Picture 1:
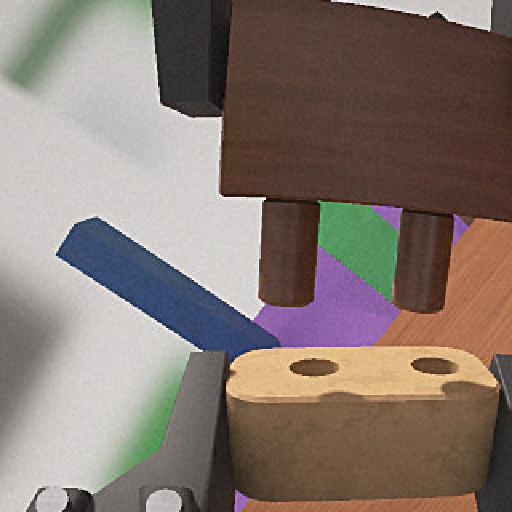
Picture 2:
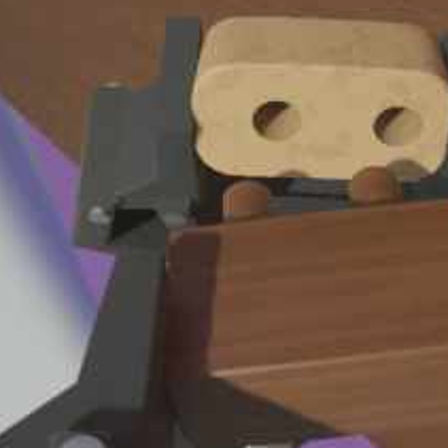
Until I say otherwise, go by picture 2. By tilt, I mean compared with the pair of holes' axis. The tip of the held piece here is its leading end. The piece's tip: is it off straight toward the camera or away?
Away, by 2°.

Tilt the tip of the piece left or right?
Right

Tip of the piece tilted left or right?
Left

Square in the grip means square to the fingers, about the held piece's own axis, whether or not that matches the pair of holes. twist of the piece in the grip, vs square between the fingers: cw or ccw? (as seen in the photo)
ccw

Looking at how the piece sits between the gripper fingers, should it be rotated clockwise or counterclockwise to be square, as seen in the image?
Clockwise

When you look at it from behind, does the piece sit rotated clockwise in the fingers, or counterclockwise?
counterclockwise

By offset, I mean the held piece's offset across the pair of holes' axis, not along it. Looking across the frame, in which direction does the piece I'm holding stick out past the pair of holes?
To the left.

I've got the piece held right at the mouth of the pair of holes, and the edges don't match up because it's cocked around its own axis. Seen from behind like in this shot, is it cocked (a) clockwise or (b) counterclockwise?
b

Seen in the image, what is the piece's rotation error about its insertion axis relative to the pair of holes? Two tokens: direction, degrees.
anticlockwise 8

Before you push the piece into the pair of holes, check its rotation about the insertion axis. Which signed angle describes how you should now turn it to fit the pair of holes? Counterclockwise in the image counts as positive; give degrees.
-8°

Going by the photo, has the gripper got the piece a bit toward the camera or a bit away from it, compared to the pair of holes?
A bit away from the camera, 4.8 mm.

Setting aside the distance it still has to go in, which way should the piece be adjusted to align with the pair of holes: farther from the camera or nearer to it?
Nearer
